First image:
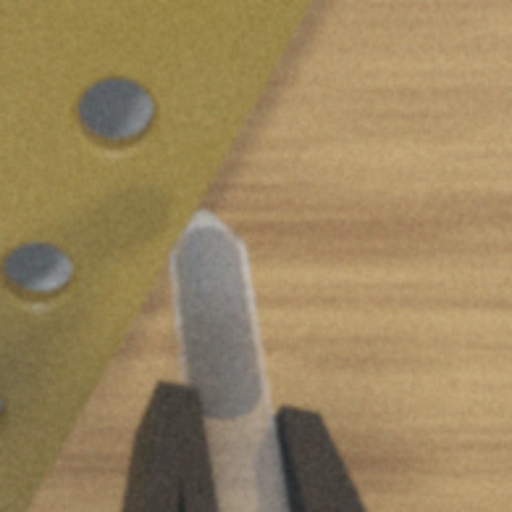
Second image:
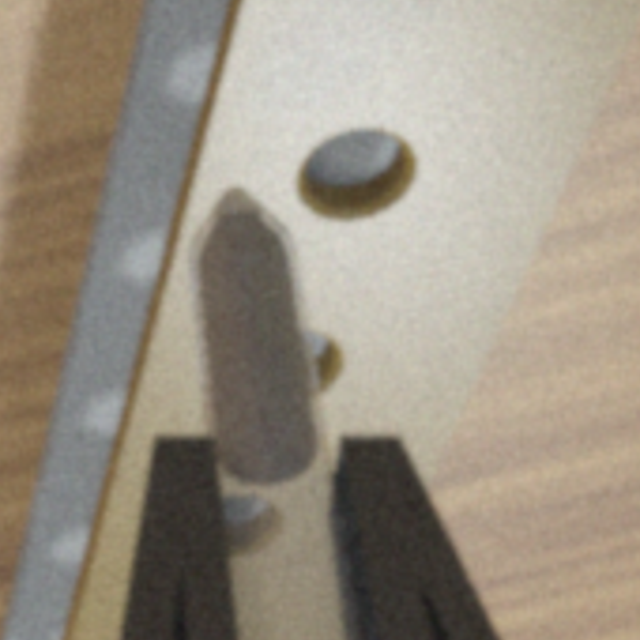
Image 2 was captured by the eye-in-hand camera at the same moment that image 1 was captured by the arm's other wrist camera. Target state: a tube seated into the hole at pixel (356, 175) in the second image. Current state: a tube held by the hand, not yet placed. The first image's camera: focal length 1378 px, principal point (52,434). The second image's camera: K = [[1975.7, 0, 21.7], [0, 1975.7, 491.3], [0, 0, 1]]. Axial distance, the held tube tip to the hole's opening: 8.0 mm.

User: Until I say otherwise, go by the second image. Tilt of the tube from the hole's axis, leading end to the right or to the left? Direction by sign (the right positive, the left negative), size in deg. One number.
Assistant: 2.3
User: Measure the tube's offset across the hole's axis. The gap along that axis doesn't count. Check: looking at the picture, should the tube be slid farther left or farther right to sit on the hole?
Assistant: Farther right
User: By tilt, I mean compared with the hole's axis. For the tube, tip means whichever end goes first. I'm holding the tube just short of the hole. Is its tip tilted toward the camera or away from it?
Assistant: Away from the camera.
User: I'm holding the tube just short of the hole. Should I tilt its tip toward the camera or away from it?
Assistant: Toward the camera.
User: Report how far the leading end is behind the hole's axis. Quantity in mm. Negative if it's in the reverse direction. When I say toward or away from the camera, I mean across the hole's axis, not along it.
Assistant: -8.4
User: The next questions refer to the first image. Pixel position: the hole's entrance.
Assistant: (115,118)
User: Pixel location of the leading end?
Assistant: (202,217)
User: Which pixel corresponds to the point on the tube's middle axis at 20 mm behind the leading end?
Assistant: (217,331)
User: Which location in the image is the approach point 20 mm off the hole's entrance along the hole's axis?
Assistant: (113,203)
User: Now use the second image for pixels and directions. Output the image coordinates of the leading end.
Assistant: (234,197)
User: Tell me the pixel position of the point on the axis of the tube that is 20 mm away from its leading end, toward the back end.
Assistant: (255,358)
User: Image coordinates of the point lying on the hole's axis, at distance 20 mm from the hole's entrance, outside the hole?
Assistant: (401,341)
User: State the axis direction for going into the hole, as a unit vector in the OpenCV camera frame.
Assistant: [-0.07, -0.76, 0.65]
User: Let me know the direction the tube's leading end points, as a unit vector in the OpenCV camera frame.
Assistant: [0.00, -0.70, 0.72]
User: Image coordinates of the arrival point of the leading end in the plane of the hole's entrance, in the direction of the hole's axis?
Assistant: (220,132)
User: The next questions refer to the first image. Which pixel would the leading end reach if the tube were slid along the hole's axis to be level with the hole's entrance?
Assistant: (199,184)
